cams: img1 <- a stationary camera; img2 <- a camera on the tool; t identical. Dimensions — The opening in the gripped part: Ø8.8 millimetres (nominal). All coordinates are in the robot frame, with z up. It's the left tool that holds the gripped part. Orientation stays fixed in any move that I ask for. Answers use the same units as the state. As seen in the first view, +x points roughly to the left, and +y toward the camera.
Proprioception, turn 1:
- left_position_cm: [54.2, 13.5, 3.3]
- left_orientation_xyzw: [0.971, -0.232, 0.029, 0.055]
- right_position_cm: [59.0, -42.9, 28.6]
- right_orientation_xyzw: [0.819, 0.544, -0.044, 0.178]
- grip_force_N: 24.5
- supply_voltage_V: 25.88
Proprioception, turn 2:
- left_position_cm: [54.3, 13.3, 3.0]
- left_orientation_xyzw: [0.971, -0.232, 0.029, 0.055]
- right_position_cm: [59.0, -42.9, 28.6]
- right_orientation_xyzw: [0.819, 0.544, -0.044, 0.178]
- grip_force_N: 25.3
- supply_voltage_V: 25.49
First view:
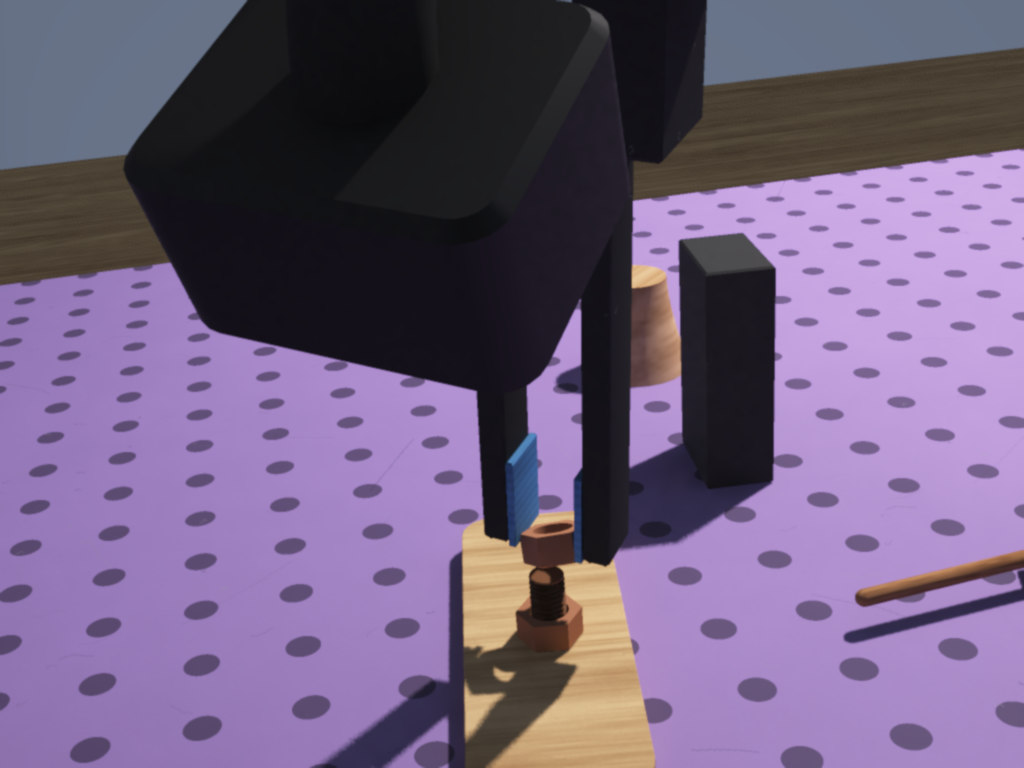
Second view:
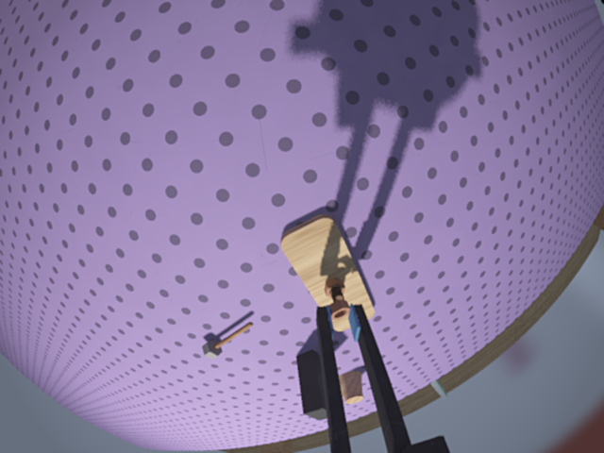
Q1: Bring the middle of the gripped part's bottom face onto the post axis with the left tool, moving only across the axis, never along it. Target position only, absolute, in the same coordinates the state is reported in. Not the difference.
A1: [54.6, 13.3, 3.0]
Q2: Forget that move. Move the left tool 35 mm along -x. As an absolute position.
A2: [50.8, 13.3, 3.0]
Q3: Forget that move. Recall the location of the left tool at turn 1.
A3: [54.2, 13.5, 3.3]
